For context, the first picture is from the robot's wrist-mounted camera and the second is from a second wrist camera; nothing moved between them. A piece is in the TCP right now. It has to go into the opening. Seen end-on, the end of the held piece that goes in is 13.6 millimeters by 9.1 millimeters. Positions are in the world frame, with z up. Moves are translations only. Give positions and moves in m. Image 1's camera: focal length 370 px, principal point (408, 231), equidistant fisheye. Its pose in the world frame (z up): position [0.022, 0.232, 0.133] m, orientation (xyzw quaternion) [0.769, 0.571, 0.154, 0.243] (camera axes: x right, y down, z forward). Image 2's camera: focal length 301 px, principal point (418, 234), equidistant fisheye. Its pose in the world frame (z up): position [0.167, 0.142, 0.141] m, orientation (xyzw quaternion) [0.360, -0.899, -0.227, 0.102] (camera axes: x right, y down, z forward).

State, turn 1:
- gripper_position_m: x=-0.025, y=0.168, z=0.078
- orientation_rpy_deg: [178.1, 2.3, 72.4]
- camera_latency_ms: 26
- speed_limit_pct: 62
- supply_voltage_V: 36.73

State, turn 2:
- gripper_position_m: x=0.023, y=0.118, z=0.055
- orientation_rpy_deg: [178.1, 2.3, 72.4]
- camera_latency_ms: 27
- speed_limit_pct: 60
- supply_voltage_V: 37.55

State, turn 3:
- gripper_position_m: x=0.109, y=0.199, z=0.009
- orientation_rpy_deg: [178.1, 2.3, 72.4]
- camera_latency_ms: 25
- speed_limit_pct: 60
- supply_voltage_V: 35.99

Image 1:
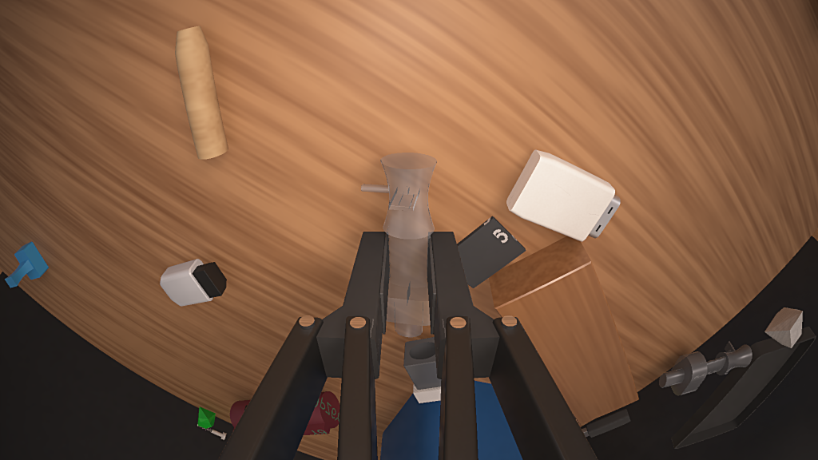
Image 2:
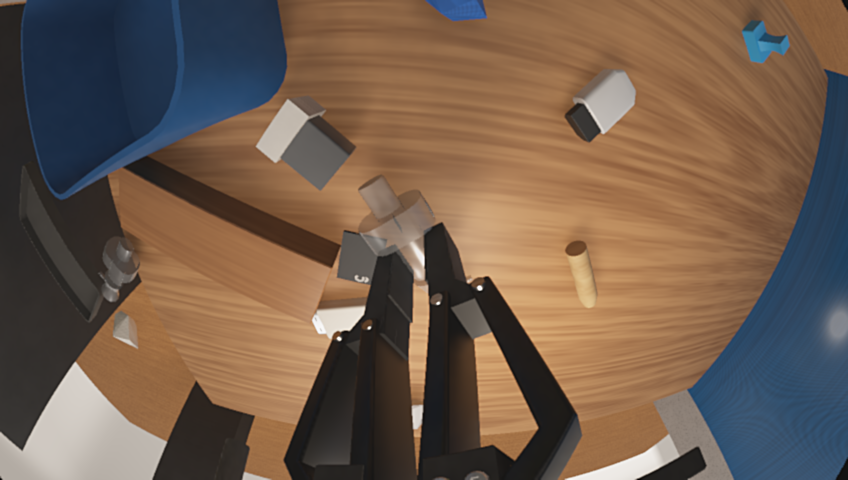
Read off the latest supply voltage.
35.99 V

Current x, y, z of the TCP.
x=0.109, y=0.199, z=0.009

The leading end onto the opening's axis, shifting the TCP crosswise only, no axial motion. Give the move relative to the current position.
x=0.000, y=0.004, z=0.002

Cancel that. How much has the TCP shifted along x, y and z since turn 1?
x=0.134, y=0.031, z=-0.069
